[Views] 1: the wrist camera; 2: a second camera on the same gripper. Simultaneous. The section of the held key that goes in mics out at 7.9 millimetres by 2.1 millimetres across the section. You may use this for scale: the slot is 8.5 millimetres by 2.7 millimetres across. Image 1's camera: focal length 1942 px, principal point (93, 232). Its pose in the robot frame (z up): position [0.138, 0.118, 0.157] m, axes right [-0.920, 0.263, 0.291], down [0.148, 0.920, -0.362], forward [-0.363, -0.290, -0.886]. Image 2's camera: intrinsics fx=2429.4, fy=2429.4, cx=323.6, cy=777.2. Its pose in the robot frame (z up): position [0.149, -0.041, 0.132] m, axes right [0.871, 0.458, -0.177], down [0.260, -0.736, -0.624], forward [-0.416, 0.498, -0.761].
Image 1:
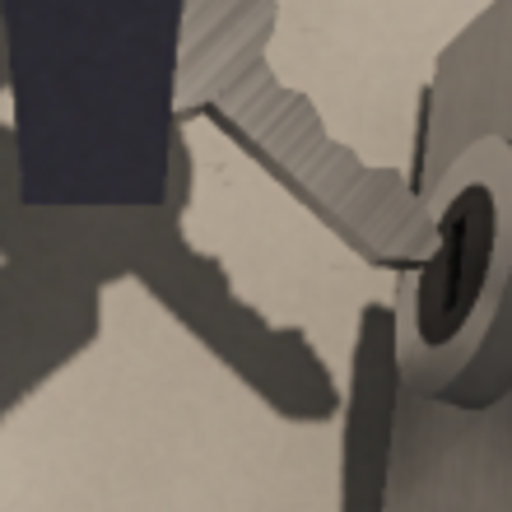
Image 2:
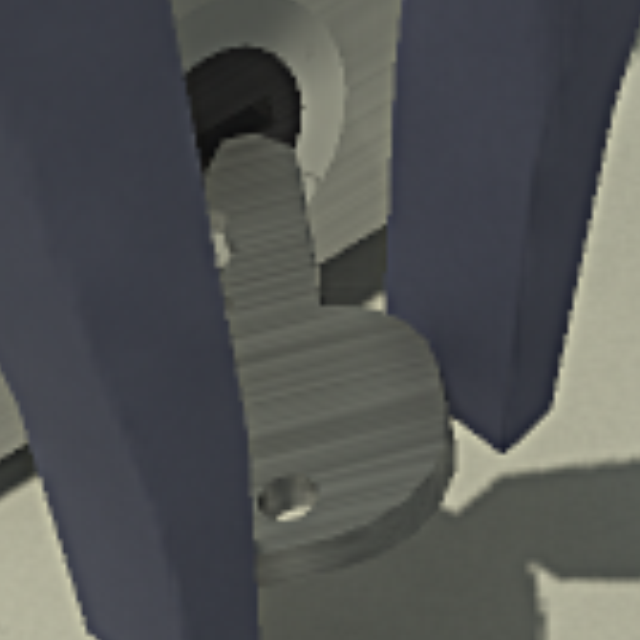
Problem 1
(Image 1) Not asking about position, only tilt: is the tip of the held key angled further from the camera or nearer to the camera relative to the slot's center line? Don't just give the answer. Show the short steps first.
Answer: If it were straight, the held key would be seen about 69° from end-on
It's seen about 85° from end-on
Its tail end leans 85 - 69 = 16° further from the camera, so its tip points nearer to the camera
=> nearer
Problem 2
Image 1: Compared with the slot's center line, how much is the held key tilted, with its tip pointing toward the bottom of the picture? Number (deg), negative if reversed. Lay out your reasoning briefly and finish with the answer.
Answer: Tip at (430, 256)
20 mm back along its center line: (248, 92)
If it were straight, that would be at (202, 187)
The difference has a component of 106.6 px toward the top of the picture
At about 12.38 px/mm, that's 106.6 / 12.38 = 8.6 mm
Its tail end leans asin(8.6 / 20) = 25° that way, so its tip points toward the bottom of the picture
=> +25
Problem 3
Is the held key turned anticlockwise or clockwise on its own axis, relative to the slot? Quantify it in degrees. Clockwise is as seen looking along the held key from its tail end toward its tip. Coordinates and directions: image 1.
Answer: anticlockwise, 3°
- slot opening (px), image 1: (454, 265)
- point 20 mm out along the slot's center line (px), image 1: (228, 196)
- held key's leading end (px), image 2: (242, 148)
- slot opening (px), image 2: (226, 135)
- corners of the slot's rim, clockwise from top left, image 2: (176, 147), (268, 94), (274, 123), (184, 177)
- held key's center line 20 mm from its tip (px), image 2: (266, 321)
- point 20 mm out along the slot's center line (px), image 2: (382, 250)
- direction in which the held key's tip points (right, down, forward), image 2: [-0.11, -0.77, 0.63]
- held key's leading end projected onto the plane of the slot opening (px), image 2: (225, 136)
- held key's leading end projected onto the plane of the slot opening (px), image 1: (454, 264)
